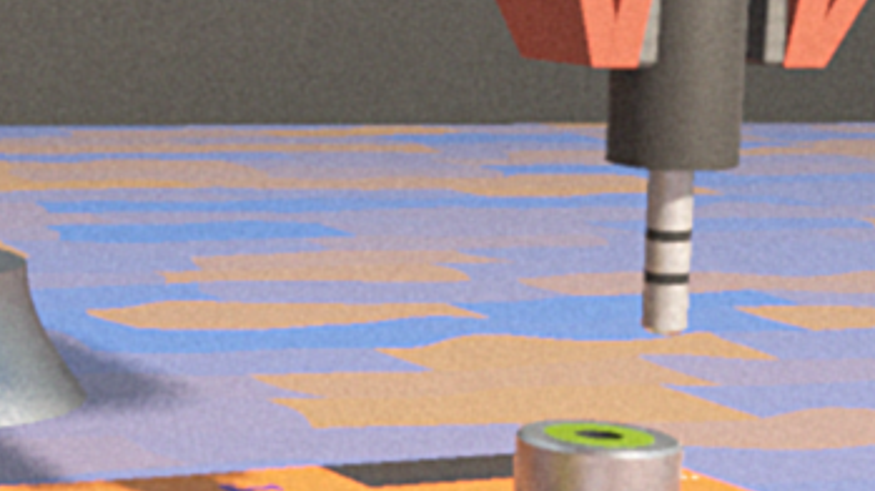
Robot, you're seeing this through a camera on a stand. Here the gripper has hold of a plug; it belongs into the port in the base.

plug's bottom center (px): [663, 332]
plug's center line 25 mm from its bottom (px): [678, 25]
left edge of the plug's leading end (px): [647, 331]
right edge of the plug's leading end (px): [679, 333]
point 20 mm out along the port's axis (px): [614, 196]
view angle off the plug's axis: 78.0 deg
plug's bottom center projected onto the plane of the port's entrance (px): [655, 444]
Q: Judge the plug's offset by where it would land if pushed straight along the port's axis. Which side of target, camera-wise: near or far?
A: Near.
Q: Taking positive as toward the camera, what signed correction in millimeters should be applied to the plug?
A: -1.9 mm
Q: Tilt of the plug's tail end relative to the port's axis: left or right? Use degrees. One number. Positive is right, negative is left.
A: -1.0
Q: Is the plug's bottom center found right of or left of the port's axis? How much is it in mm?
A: right, 4.5 mm
